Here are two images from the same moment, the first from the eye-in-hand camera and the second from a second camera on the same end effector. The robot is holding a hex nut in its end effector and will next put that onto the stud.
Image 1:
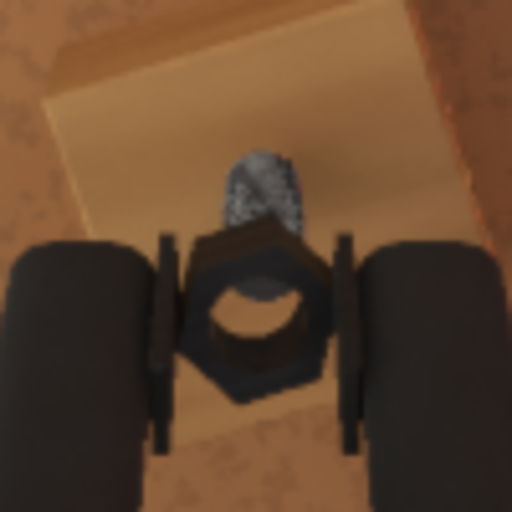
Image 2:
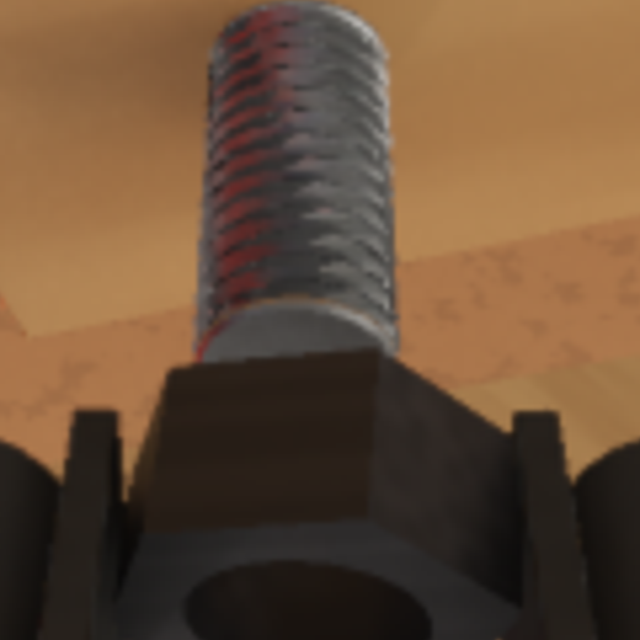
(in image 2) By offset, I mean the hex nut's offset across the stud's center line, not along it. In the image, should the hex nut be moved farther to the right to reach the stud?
No
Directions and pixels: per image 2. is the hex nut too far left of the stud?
no
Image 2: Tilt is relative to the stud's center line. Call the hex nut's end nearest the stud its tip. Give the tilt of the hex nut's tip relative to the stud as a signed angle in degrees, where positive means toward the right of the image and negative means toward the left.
+4.8°
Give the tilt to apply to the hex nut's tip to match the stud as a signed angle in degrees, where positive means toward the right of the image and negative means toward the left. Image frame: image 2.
-4.8°
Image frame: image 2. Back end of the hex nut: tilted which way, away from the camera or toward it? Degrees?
Away from the camera, 2.2°
